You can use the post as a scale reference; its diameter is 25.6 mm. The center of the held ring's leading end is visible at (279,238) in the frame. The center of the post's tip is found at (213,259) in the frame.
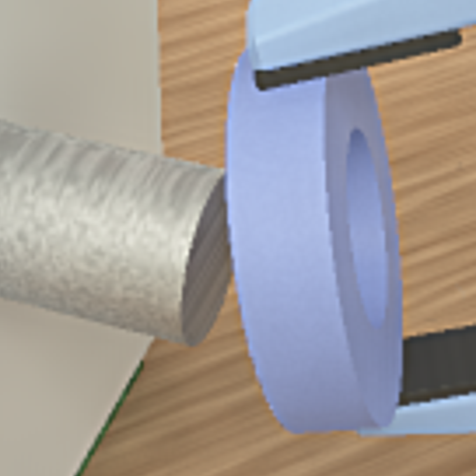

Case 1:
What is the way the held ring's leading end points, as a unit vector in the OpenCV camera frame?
[-0.95, 0.10, 0.31]

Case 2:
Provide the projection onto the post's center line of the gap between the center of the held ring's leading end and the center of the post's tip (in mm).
10

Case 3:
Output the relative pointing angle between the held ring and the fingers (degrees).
8.7

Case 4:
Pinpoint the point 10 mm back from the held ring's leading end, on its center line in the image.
(351,230)

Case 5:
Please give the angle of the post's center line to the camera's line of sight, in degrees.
74.7

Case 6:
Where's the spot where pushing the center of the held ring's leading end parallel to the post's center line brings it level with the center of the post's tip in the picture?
(213,223)

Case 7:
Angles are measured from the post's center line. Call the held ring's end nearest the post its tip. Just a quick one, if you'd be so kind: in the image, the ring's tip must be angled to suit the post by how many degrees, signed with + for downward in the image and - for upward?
-18.8°

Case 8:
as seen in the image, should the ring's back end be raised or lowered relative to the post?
it should be lowered.

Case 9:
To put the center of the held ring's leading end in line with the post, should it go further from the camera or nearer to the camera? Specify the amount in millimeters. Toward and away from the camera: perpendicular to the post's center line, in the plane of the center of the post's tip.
4 mm further

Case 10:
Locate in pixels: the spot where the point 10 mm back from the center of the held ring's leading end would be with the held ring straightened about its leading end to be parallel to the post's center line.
(349,254)

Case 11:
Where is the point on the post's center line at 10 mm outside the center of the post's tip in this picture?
(280,275)

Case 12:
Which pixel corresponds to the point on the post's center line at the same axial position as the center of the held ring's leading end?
(277,274)

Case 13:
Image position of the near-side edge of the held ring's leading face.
(227,224)

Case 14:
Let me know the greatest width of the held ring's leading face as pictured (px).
391

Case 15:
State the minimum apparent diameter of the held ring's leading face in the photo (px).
89
